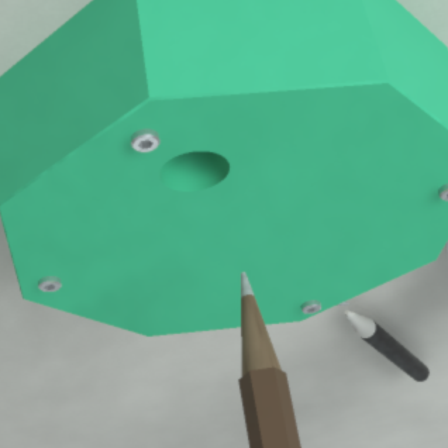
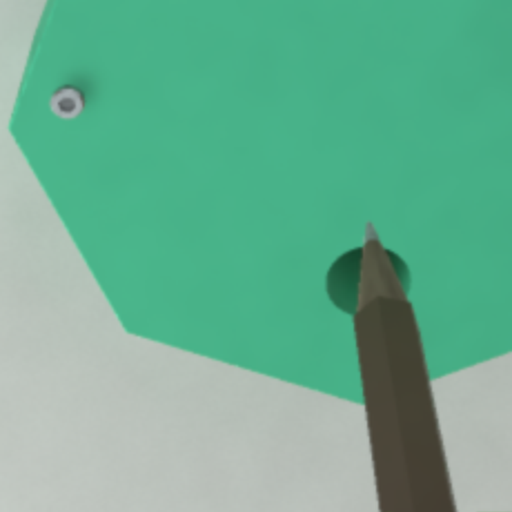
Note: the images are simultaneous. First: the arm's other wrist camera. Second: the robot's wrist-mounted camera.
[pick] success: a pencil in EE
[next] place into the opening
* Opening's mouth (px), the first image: [194, 172]
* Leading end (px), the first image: [243, 273]
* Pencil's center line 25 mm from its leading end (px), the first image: [270, 423]
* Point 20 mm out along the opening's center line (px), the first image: [212, 286]
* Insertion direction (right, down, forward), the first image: [-0.12, -0.82, 0.57]
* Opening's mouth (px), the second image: [368, 282]
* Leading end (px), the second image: [369, 224]
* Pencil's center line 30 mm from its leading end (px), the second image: [400, 406]
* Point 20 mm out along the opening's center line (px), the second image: [385, 390]
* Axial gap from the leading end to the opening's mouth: 0.0109 m
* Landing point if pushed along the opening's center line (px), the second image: [360, 173]
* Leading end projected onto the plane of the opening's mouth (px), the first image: [232, 216]
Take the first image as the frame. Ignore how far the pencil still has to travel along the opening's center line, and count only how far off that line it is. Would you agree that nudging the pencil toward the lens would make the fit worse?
No
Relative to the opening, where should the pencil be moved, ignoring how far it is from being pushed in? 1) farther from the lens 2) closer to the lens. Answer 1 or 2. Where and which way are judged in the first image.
2
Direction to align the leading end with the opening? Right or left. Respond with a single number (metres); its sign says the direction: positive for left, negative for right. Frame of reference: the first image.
0.0050
